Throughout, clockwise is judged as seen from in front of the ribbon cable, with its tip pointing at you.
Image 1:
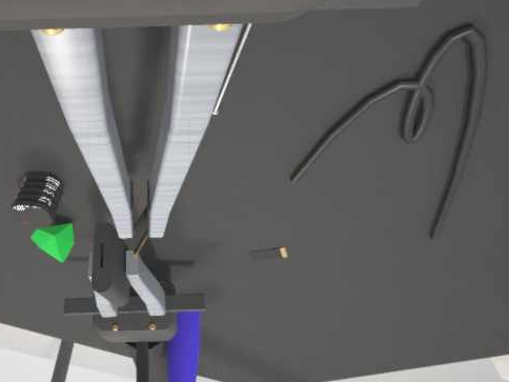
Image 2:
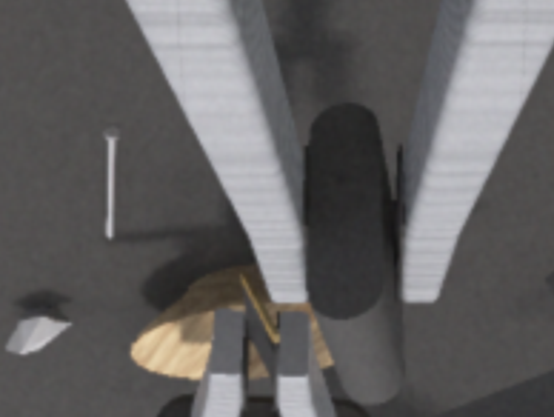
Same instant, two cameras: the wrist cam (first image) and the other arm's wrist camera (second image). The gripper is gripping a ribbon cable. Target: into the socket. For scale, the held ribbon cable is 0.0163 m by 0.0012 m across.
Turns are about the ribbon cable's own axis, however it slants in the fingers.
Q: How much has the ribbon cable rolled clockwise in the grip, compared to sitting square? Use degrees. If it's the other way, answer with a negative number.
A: -28
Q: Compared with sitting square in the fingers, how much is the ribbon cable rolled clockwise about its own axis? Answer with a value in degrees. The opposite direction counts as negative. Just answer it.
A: -28
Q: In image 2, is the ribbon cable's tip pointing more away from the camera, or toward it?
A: Toward
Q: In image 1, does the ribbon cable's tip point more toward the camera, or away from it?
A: Away
